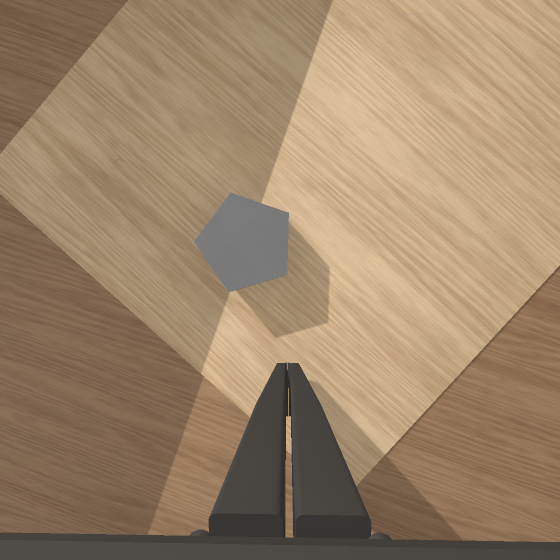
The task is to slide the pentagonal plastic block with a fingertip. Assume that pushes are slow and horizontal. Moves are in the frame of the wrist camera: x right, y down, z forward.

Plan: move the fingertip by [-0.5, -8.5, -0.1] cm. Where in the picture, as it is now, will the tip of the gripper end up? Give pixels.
[279, 230]

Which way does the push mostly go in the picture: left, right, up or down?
up

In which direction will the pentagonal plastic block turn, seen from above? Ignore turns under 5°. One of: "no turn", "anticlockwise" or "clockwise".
anticlockwise

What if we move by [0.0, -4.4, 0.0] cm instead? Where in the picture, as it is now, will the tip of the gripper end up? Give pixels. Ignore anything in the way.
[287, 300]

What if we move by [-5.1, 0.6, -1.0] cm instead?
[196, 393]
